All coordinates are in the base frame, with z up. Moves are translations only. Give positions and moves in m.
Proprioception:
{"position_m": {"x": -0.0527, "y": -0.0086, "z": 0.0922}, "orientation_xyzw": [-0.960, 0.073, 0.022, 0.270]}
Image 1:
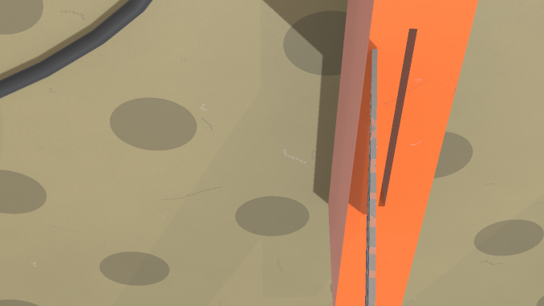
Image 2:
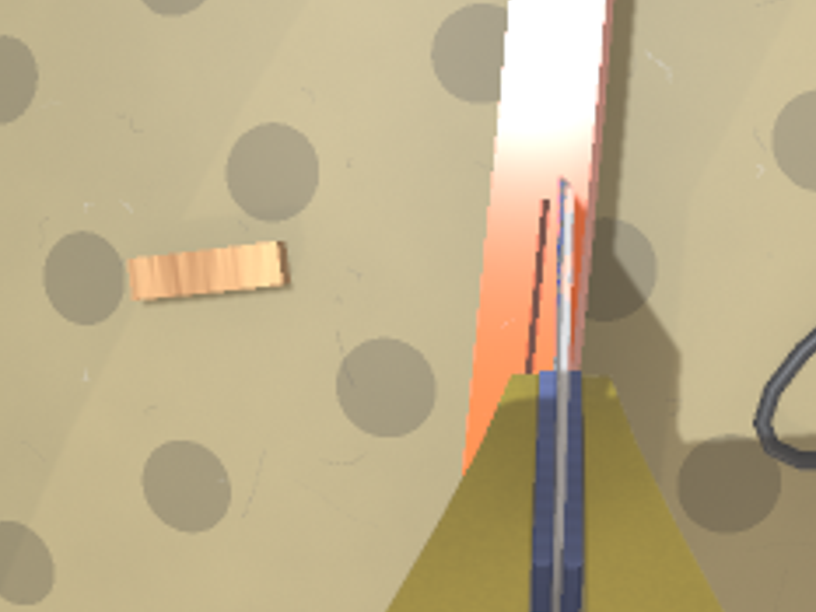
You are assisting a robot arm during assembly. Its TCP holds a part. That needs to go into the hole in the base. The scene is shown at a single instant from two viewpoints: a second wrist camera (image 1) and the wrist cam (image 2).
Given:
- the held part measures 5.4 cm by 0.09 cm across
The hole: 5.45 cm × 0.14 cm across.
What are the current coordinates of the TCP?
{"x": -0.0527, "y": -0.0086, "z": 0.0922}

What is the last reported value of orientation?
[-0.960, 0.073, 0.022, 0.270]
